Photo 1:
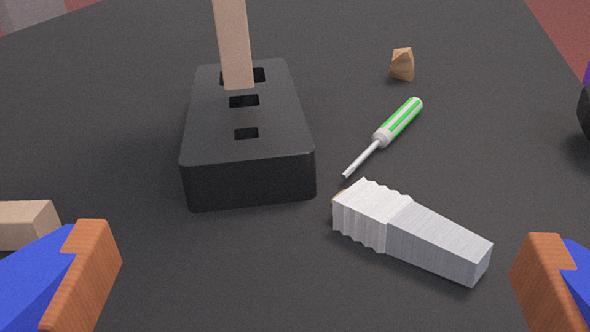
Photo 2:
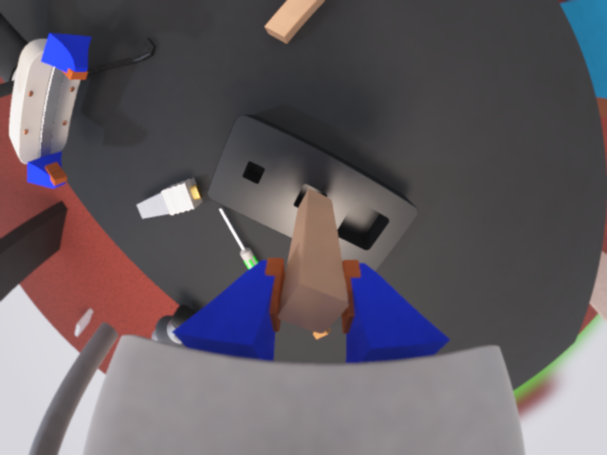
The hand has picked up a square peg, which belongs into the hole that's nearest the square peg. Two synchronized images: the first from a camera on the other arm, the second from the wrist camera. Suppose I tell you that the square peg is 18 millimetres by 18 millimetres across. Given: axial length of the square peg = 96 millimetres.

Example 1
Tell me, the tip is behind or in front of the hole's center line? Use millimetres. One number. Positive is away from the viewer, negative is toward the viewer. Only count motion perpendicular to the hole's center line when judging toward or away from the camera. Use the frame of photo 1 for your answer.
3
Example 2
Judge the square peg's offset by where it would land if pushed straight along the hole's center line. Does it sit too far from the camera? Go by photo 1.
Yes.
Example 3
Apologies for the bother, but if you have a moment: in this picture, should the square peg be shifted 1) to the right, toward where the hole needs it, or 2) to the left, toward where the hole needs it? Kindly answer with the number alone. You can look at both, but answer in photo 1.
1
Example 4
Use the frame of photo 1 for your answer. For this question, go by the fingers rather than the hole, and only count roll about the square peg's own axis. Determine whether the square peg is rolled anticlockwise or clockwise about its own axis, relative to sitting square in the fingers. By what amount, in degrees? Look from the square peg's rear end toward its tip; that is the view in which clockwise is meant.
clockwise, 27 degrees
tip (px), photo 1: x=239, y=83
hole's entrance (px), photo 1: x=243, y=100
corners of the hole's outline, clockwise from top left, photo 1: x=228, y=96, x=258, y=93, x=259, y=105, x=228, y=108
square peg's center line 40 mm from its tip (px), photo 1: x=231, y=17
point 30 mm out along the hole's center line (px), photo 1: x=238, y=54
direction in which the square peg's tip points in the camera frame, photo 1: [0.05, 0.85, 0.53]
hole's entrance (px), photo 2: x=310, y=200
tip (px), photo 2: x=314, y=205
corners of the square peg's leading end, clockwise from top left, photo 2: x=308, y=188, x=332, y=200, x=320, y=221, x=296, y=210
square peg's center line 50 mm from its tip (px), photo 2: x=313, y=242
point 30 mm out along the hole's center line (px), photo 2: x=309, y=217
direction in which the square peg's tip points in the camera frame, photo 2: [0.05, -0.44, 0.90]
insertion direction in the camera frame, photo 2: [0.05, -0.44, 0.90]
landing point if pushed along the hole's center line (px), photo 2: x=314, y=200
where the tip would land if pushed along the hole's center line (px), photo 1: x=241, y=99
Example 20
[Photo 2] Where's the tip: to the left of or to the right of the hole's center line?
right
